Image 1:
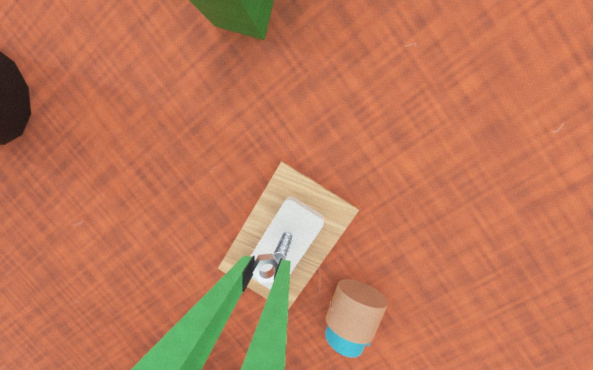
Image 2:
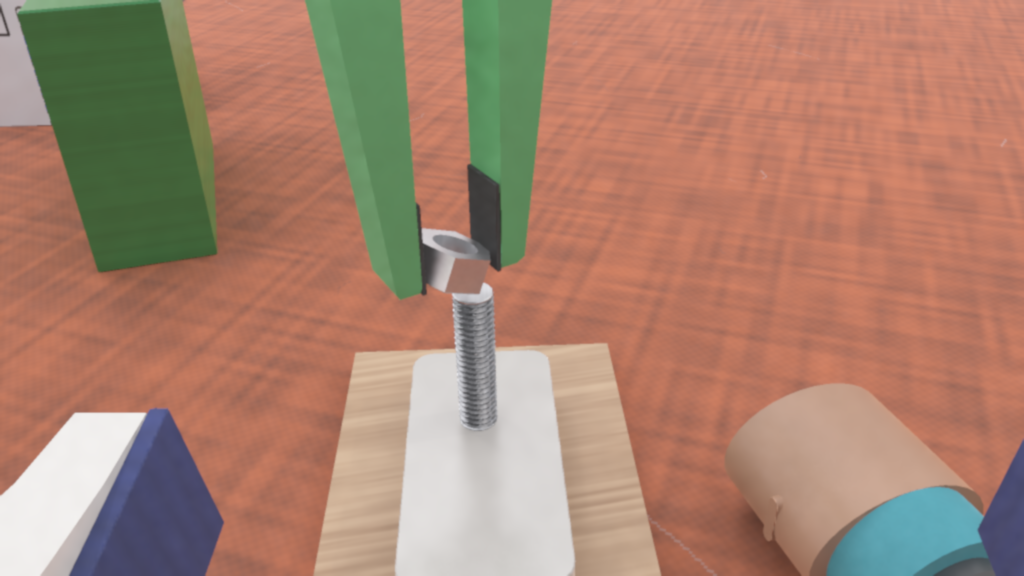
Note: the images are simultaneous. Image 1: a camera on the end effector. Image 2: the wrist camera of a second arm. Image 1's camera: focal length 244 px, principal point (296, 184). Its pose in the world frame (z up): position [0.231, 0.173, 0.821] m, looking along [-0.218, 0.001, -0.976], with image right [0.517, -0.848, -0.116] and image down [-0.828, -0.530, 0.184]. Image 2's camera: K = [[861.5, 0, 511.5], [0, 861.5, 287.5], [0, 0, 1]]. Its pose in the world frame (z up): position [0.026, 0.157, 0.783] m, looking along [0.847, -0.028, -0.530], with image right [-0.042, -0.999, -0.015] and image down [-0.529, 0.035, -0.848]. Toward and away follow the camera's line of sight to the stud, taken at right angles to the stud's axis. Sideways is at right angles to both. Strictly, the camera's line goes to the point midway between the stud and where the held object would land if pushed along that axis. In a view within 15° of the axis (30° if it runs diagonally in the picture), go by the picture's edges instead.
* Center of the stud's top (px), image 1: (278, 258)
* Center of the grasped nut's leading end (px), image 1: (265, 264)
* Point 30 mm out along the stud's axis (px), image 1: (266, 291)
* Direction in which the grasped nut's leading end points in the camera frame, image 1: [-0.26, -0.19, 0.95]
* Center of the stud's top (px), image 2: (472, 291)
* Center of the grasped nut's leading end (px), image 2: (444, 278)
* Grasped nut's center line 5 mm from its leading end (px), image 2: (452, 253)
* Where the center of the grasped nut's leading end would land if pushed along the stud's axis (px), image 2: (446, 304)
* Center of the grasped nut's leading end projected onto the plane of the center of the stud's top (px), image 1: (267, 259)
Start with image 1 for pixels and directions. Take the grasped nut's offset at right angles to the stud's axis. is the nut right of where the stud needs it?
no
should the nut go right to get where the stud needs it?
yes
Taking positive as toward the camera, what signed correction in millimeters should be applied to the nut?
+3.3 mm
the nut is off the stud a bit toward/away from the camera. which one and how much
away, 3.3 mm
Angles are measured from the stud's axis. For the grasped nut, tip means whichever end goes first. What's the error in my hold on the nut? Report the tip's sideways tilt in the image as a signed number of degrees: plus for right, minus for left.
-20°
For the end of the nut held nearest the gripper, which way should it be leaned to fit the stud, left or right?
left
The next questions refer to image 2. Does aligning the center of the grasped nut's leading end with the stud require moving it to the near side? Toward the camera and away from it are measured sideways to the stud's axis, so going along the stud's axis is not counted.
No
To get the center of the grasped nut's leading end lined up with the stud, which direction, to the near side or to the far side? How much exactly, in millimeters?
Far side, 3.9 mm
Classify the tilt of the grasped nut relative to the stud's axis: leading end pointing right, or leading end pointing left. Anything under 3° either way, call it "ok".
Left
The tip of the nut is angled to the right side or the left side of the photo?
It is angled to the left side.
